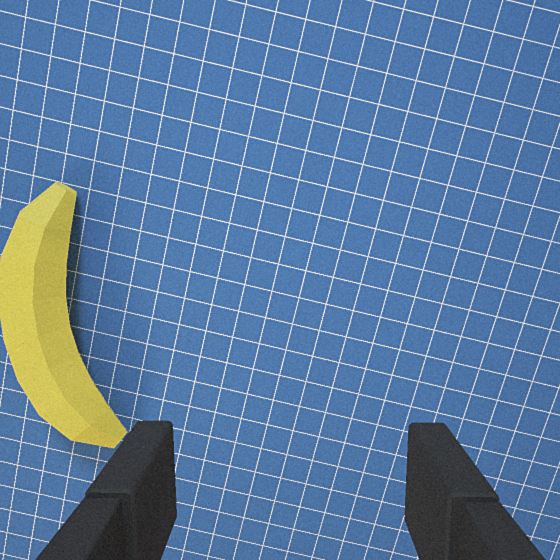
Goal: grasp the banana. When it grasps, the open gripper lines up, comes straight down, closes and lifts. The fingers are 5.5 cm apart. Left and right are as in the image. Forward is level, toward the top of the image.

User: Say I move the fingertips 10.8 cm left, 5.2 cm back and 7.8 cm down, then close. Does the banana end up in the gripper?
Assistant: No

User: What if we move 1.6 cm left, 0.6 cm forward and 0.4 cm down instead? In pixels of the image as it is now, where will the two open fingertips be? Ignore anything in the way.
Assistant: [114, 437] and [336, 439]

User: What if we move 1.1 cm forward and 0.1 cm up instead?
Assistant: [172, 431] and [409, 433]

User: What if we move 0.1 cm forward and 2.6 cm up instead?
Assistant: [138, 548] and [444, 552]

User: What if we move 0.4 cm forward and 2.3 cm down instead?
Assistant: [195, 413] and [385, 414]
